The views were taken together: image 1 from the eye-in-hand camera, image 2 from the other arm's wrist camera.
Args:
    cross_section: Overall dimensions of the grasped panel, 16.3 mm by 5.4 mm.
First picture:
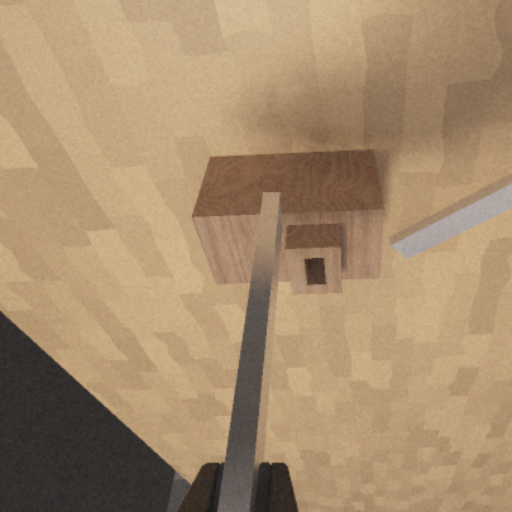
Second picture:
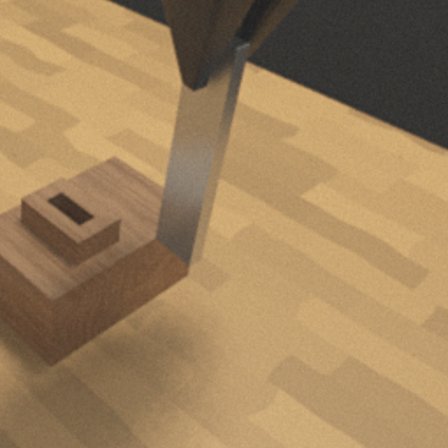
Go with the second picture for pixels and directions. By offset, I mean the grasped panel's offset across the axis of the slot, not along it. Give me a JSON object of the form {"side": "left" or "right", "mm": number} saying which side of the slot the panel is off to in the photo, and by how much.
{"side": "right", "mm": 38.9}
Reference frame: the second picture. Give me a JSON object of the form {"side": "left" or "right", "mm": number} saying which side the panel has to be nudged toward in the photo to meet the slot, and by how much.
{"side": "left", "mm": 38.9}
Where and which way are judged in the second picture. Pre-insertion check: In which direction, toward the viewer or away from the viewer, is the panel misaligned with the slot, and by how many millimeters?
Toward the viewer, 19.1 mm
